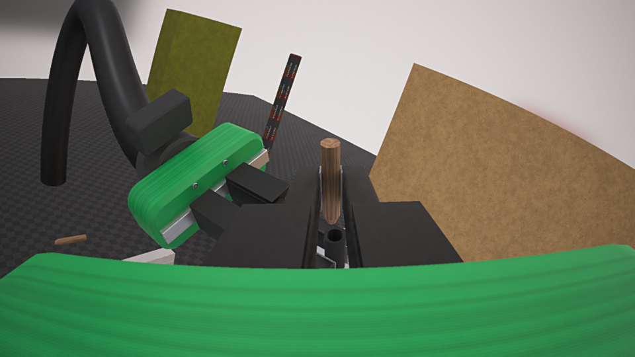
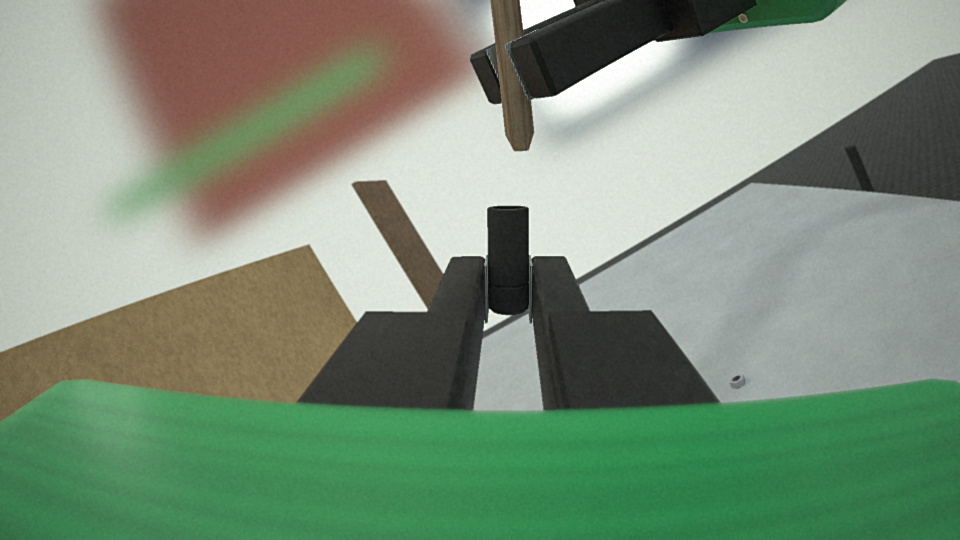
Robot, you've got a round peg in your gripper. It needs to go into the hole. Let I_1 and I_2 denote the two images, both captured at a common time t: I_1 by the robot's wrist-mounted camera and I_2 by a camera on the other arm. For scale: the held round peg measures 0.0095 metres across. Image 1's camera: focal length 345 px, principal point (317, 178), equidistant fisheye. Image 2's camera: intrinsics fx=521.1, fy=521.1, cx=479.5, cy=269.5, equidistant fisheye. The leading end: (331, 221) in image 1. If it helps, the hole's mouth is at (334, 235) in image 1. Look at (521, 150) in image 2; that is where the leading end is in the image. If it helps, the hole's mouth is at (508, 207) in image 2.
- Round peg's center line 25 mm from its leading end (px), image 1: (331, 186)
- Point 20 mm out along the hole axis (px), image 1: (334, 213)
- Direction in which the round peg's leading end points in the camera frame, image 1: [0.04, 0.80, 0.60]
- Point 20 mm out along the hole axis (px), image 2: (507, 146)
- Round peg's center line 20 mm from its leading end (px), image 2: (515, 90)
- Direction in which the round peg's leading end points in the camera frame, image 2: [0.11, 0.95, 0.28]
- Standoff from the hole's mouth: 18.4 mm
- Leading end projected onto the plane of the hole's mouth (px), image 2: (521, 206)
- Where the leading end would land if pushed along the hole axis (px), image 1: (331, 240)
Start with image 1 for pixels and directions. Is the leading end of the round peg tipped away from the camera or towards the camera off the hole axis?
Towards
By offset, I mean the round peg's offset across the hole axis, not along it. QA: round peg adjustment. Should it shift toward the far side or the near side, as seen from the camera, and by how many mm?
Far side, 4.3 mm
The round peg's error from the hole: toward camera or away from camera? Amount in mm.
Toward camera, 4.3 mm.
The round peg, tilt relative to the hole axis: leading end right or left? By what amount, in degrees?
0°
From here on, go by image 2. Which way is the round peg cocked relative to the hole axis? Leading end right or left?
Right
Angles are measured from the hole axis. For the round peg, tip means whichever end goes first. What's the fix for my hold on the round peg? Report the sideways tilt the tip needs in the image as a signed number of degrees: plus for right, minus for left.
-5°
